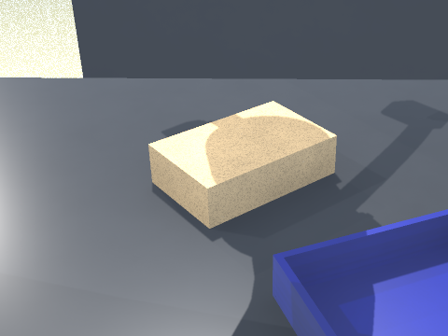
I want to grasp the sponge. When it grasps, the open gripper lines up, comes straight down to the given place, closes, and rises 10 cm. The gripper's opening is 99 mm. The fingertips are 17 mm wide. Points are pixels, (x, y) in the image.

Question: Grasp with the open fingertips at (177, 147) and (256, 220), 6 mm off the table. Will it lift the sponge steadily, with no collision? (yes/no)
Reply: yes
